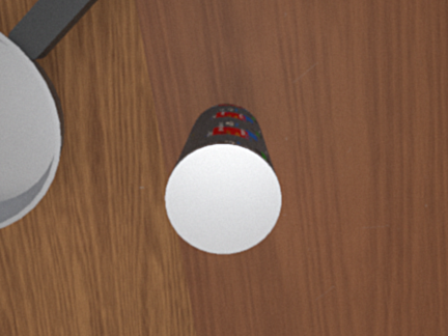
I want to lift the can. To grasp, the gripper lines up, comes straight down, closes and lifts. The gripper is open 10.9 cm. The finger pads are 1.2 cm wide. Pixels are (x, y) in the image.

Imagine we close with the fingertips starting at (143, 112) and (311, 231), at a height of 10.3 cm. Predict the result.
It's held firmly, and lifts cleanly.
